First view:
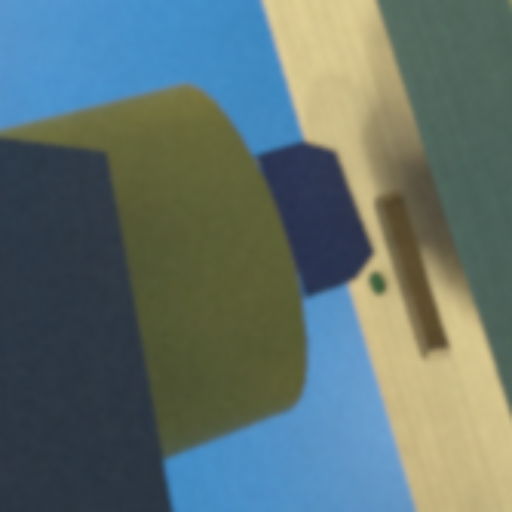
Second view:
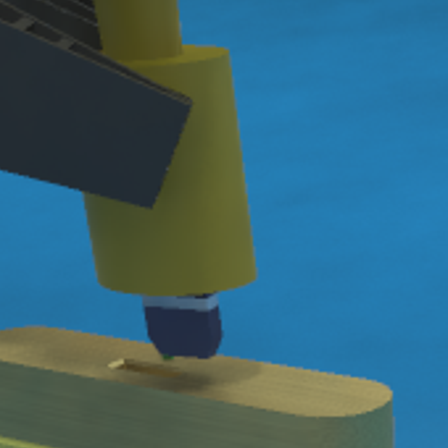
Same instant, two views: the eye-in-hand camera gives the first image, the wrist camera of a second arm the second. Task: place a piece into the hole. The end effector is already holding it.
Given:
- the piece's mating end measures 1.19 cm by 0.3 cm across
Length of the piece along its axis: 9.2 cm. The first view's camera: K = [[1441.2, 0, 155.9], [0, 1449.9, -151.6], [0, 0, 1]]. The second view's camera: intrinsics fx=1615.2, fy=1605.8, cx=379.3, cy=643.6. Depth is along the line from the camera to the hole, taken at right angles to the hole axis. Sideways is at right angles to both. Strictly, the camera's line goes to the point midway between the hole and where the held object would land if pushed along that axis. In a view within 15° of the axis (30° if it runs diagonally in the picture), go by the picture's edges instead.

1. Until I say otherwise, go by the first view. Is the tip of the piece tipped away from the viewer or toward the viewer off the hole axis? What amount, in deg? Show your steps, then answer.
If it were straight, the piece would be seen about 59° from end-on
It's seen about 57° from end-on
Its tail end leans 59 - 57 = 2° toward the viewer, so its tip points away from the viewer
Final answer: 2° away

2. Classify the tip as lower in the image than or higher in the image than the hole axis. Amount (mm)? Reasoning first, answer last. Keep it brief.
Tip at (349, 204), hole at (410, 275)
Gap along the axis ≈ 2.5 mm
Pushed straight in, it lands at (373, 197)
Its miss has a component of 84.8 px toward the top of the picture
Scale that way ≈ 12.41 px/mm
Offset = 84.8 / 12.41 = 6.8 mm
Final answer: 6.8 mm higher

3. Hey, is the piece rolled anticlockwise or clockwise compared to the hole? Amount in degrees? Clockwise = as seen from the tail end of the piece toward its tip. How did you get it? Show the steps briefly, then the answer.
Across its tip, its midline runs from (329, 153) to (368, 256)
Matched to the hole, that would run from (331, 153) to (366, 257)
So it's rolled about 4° anticlockwise
Final answer: 4° anticlockwise

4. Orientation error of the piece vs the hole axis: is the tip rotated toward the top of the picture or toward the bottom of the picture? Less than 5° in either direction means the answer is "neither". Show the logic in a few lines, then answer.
Tip at (349, 204)
10 mm back along its center line: (251, 235)
If it were straight, that would be at (248, 232)
The difference has a component of 4.4 px toward the bottom of the picture
At about 12.73 px/mm, that's 4.4 / 12.73 = 0.3 mm
Its tail end leans asin(0.3 / 10) = 2° that way, so its tip points toward the top of the picture
Final answer: neither

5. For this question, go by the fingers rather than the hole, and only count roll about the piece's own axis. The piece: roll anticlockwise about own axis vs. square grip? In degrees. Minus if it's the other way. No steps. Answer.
-28

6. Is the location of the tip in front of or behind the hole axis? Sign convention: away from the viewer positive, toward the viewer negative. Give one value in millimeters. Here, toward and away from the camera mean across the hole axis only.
2.0
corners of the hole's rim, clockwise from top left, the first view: (376, 204), (398, 197), (446, 349), (423, 353)
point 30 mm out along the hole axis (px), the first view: (84, 376)
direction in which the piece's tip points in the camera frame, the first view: [0.86, -0.13, 0.49]
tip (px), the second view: (187, 354)
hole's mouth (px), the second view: (147, 367)
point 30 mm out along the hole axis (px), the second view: (125, 174)
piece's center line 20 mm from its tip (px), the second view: (168, 226)
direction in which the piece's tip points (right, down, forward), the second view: [0.09, 0.87, 0.48]
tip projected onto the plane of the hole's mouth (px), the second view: (189, 370)
